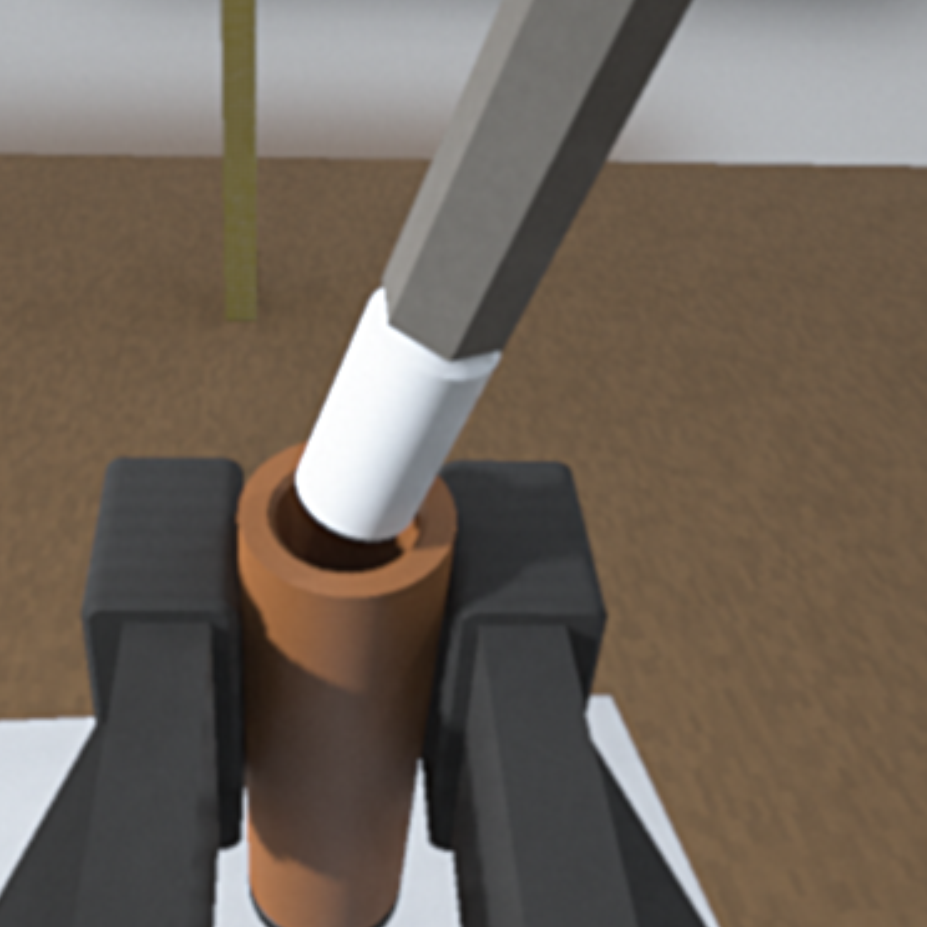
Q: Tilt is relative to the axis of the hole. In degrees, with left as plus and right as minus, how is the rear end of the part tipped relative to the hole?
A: -15.7°
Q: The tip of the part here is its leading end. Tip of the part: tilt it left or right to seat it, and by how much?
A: Right by 15.7°
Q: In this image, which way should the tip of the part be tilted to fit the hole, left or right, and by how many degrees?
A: Right, 15.7 degrees
